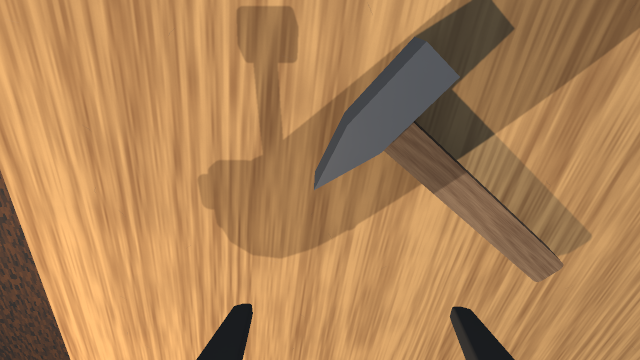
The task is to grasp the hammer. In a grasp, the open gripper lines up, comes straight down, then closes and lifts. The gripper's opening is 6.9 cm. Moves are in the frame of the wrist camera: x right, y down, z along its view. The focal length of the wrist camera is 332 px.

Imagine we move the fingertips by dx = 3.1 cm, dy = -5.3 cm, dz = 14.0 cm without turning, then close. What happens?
A finger hits the hammer on the way in.

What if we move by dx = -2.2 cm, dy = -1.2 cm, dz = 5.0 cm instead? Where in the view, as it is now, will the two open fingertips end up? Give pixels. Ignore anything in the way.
(228, 246) and (366, 248)

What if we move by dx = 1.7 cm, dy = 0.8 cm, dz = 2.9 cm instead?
(304, 301) and (463, 303)

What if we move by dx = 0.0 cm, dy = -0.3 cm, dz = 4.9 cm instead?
(272, 264) and (411, 266)
